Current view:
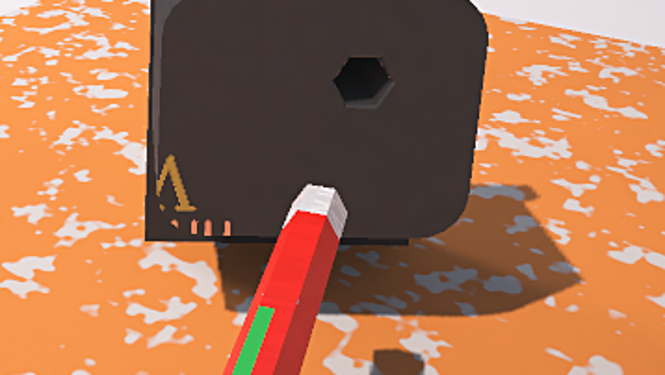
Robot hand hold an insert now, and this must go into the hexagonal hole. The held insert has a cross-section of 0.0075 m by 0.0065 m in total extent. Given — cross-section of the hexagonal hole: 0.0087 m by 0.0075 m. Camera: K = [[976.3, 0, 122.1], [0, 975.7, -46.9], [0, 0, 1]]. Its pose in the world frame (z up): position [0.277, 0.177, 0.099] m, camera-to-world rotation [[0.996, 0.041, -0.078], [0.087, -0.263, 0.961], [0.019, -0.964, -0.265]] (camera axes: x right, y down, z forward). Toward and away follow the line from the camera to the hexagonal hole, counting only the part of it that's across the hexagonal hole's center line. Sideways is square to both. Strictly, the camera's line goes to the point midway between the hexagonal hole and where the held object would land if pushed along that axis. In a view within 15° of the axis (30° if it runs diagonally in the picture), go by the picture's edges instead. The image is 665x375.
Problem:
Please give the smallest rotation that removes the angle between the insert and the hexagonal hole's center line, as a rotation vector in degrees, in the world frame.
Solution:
[0, 0, 21]
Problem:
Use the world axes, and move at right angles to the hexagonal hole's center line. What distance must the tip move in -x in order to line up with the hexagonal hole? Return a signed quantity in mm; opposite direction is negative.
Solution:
-8.0
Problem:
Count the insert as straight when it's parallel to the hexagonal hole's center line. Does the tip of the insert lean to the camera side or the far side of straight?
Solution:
It leans to the far side, by 10°.
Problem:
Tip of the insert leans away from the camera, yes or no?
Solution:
Yes
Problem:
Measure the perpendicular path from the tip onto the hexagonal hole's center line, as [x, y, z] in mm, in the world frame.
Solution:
[8.0, 0.7, 12.9]
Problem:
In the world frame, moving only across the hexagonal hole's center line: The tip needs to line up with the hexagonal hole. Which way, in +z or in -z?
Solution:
+z
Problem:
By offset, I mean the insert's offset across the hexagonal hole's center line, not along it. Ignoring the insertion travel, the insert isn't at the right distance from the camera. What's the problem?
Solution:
It's too far from the camera.
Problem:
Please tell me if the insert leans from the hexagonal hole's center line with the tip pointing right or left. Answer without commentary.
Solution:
right
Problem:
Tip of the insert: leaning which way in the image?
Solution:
Right
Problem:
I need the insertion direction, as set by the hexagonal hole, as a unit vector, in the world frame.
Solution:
[-0.09, 1.00, 0.00]
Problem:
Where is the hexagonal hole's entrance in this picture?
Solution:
(363,82)
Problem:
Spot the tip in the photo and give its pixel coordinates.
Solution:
(320,206)
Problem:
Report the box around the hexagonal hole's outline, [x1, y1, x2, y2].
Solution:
[335, 58, 391, 106]
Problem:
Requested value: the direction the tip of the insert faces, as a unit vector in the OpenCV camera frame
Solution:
[0.35, -0.24, 0.91]
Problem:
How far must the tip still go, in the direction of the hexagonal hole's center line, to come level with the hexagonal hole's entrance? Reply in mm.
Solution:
13.4 mm
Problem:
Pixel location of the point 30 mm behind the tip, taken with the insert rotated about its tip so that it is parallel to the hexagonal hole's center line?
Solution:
(375,350)
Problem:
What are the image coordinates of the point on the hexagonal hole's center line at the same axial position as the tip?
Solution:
(387,121)
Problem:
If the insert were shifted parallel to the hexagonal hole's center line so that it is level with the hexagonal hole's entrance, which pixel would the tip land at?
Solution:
(303,161)
